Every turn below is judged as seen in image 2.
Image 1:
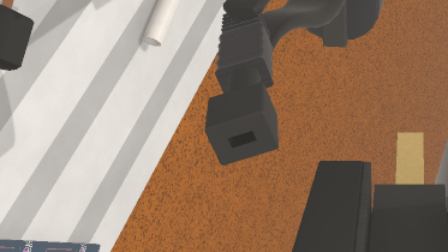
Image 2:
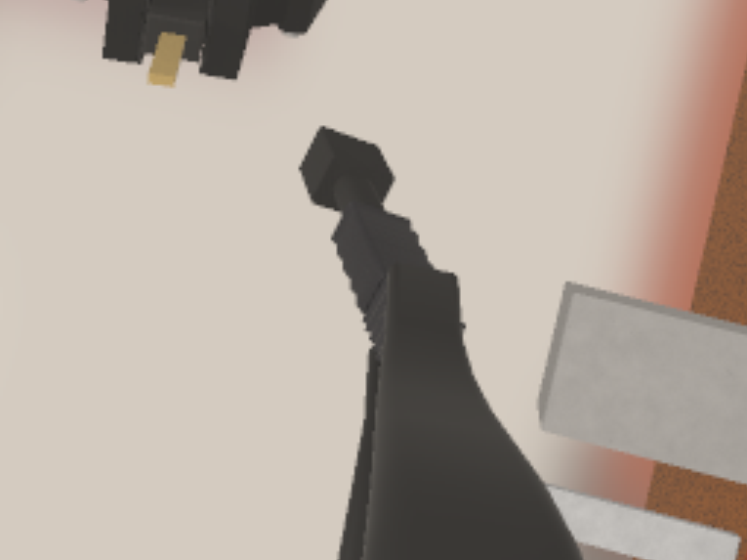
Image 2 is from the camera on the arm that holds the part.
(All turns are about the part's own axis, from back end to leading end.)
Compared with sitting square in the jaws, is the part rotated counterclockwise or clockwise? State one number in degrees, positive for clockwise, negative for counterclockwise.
15.0
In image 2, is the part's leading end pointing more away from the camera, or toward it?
Away
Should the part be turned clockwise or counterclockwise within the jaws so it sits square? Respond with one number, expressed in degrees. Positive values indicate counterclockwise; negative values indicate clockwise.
15.0
